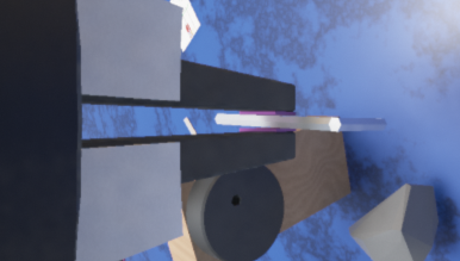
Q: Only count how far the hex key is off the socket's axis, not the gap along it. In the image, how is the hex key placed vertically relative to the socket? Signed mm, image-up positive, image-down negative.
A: +35 mm
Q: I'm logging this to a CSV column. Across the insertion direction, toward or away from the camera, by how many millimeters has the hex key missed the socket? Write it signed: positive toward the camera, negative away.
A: 17
